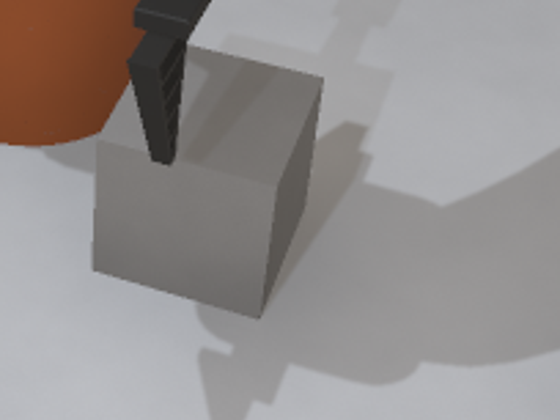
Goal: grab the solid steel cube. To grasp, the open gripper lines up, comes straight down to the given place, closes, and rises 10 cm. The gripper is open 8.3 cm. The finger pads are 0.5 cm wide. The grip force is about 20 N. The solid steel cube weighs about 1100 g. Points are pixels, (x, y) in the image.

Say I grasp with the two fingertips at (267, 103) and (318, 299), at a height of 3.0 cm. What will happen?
It slips out as the fingers close.
